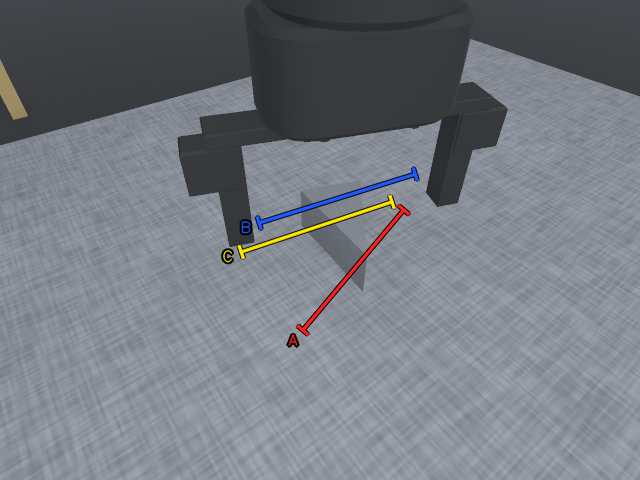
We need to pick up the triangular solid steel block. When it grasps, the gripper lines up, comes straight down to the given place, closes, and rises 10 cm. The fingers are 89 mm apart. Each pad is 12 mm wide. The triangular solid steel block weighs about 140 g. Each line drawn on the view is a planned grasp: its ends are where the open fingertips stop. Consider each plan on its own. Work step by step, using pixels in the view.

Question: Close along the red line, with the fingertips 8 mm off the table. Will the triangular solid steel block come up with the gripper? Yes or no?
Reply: Open fingertips: (302, 330) and (403, 209)
Way in: clear.
The fingers overlap it by 15 mm from their tips.
Width at the pads: 18 mm
Once gripped, the pads press on it about 15° from head-on.
Weight: about 140 g
Center of mass: (340, 224), 23 mm horizontally from the middle of where it's gripped
The pads can hold that.
Answer: Yes

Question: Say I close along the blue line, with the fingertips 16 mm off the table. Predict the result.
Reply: Open fingertips: (259, 222) and (415, 174)
Way in: clear.
The fingers overlap it by 7 mm from their tips.
Width at the pads: 29 mm
Once gripped, the pads press on it head-on.
Weight: about 140 g
Center of mass: (340, 224), 14 mm horizontally from the middle of where it's gripped
The pads can hold that.
Answer: It's held firmly, and lifts cleanly.
